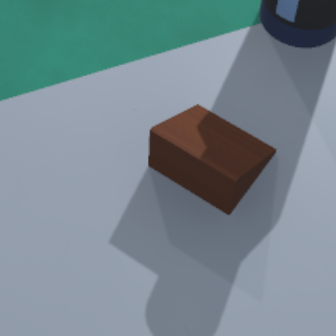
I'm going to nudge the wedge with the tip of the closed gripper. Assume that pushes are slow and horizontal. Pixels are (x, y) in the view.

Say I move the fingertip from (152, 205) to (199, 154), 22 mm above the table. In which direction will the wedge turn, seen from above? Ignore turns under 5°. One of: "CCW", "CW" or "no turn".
no turn
